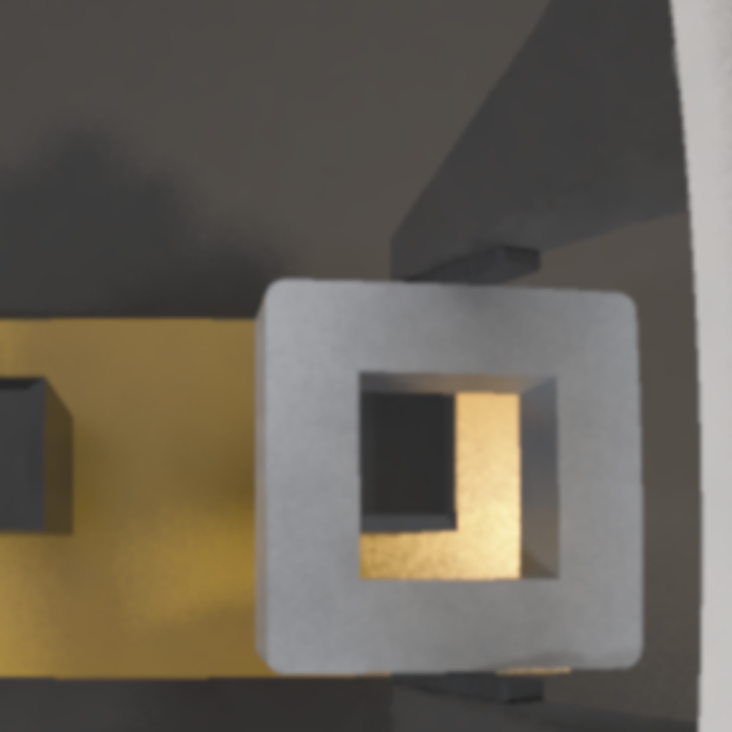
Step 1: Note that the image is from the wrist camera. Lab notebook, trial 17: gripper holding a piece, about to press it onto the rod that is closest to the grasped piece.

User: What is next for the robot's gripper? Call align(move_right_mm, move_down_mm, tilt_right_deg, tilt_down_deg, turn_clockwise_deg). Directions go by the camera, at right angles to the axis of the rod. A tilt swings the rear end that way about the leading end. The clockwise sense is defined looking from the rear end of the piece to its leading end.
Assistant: align(-1.6, -4.9, 0, 1, 0)
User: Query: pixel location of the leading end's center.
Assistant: (430, 485)
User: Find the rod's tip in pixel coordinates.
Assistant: (385, 453)
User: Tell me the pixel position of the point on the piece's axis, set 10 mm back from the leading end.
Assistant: (451, 478)
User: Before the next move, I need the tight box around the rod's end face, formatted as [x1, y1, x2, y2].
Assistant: [324, 390, 446, 515]
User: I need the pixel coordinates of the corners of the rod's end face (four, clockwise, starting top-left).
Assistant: (324, 390), (445, 393), (446, 515), (324, 514)
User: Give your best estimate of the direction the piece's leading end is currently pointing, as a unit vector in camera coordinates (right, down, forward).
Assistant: [-0.06, 0.01, 1.00]
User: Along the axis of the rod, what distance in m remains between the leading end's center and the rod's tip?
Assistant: Can't tell exactly when looking along the axis: about 0.0100 to 0.0270 m. A side view would settle it.
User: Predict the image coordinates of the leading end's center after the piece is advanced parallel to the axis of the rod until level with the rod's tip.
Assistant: (398, 492)
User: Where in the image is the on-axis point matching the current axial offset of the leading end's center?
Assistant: (415, 440)
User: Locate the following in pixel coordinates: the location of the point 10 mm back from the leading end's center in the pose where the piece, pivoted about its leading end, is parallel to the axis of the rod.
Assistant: (451, 480)
